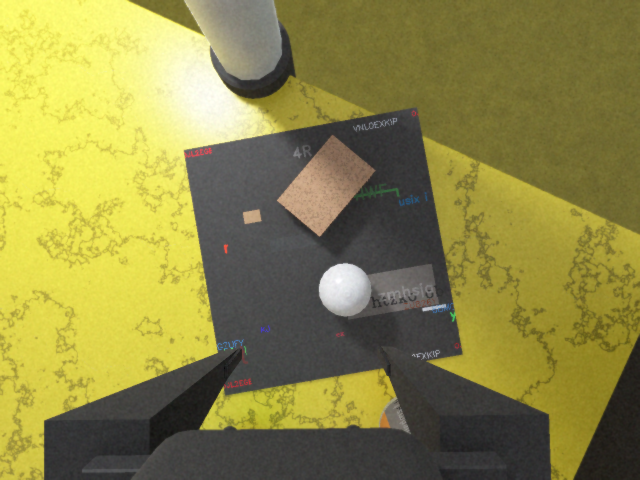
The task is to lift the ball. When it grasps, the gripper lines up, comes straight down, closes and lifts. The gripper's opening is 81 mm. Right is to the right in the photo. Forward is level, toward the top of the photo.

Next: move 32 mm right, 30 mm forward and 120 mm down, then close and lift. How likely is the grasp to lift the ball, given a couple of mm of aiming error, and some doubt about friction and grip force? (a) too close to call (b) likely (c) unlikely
a

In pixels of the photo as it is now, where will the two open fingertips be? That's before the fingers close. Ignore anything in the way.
(307, 278) and (385, 277)

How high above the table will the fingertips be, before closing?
32 mm
